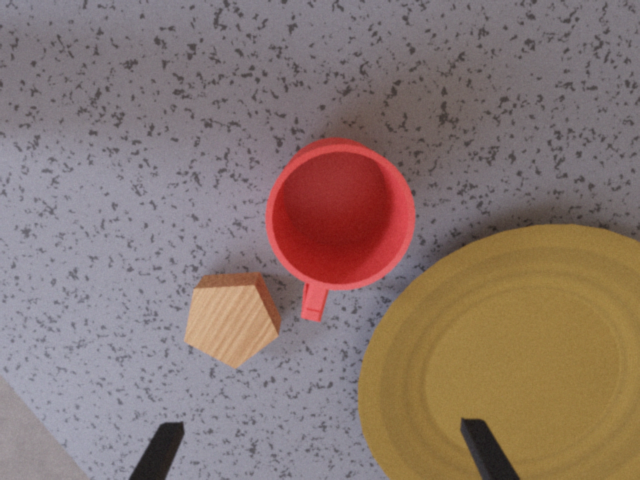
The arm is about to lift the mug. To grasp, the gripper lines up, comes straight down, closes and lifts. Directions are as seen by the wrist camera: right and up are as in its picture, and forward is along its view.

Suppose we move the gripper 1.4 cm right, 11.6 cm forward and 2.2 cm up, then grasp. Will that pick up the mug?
Yes

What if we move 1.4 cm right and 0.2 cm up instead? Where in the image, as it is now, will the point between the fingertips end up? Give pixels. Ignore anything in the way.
(361, 419)

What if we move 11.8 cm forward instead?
(321, 342)
